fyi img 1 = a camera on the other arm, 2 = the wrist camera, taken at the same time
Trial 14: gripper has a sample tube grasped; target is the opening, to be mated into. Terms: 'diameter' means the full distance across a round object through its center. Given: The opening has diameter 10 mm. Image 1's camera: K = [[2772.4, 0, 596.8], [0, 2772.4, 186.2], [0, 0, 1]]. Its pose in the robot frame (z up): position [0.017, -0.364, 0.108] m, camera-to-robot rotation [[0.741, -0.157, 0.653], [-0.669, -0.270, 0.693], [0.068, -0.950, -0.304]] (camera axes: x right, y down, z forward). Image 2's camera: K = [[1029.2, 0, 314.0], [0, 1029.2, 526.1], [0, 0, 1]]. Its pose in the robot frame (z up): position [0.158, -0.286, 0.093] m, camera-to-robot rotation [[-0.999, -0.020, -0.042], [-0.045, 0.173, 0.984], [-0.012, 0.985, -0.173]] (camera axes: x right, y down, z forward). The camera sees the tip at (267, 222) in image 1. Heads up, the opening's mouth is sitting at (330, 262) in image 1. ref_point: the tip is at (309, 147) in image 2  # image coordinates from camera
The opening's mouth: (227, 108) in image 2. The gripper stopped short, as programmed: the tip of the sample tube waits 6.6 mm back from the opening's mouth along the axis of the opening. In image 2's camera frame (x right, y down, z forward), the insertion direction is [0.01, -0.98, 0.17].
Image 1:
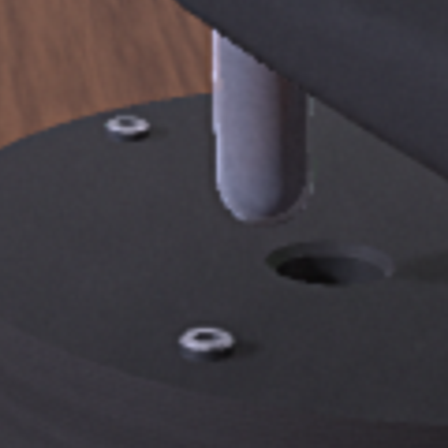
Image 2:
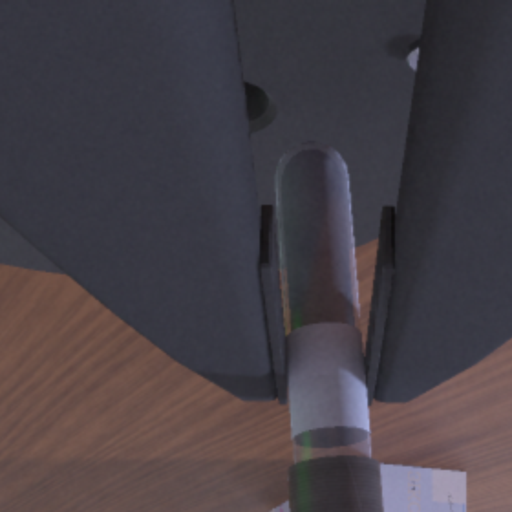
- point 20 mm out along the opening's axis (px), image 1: (339, 52)
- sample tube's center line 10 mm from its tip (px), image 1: (264, 115)
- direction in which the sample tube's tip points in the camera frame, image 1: [-0.02, 0.93, 0.37]
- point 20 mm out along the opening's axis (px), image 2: (222, 265)
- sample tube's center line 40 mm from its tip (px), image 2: (334, 483)
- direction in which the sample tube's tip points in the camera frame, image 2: [-0.07, -0.98, 0.18]
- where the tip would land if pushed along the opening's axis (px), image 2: (310, 94)
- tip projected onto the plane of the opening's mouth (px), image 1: (265, 293)

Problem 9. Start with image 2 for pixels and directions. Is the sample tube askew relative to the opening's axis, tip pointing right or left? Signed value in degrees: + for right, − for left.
-5

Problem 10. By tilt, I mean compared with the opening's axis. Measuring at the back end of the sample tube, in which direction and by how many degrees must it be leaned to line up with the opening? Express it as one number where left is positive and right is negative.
+5°

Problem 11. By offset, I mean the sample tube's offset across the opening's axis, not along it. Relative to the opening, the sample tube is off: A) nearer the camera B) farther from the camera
A

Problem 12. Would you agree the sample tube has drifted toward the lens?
Yes

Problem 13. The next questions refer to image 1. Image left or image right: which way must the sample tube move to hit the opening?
Image right
